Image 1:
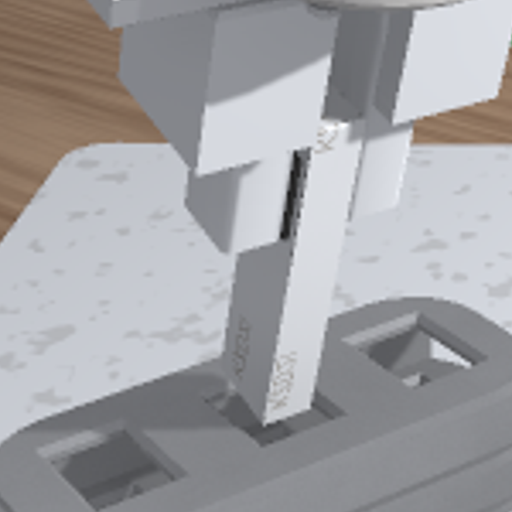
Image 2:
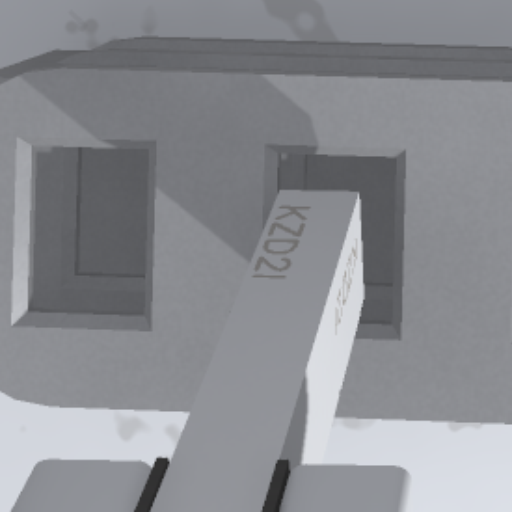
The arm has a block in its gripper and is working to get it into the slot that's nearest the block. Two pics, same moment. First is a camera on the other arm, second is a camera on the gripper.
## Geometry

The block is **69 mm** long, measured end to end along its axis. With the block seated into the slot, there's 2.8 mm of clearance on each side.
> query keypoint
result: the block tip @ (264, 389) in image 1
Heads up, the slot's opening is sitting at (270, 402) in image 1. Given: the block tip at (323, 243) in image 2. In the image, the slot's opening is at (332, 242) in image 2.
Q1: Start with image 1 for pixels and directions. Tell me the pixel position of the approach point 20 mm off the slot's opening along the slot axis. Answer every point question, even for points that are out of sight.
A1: (262, 308)

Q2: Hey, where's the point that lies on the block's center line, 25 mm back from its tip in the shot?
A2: (281, 292)

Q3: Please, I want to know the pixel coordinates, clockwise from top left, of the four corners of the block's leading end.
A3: (223, 369), (265, 355), (306, 409), (263, 424)

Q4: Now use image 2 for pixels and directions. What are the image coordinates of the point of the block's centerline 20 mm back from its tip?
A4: (288, 352)

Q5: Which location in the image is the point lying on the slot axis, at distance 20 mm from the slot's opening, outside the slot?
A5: (293, 295)

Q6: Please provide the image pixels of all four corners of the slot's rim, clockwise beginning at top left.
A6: (275, 155), (394, 159), (390, 328), (270, 324)

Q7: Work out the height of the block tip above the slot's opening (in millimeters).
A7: 2.8

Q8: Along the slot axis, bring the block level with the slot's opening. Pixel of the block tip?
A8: (328, 236)

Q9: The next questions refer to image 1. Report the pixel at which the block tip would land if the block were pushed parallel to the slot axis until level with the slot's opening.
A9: (265, 402)

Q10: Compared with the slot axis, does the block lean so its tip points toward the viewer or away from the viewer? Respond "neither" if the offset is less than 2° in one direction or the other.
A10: away

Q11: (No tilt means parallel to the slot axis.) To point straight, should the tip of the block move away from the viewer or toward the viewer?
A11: toward

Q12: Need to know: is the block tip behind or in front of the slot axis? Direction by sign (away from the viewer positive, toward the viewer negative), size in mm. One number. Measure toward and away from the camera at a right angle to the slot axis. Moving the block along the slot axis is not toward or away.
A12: 0.3

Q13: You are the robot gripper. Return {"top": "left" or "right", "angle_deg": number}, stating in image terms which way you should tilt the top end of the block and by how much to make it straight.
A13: {"top": "left", "angle_deg": 10}

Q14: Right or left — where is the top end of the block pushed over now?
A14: It is pushed over to the right.
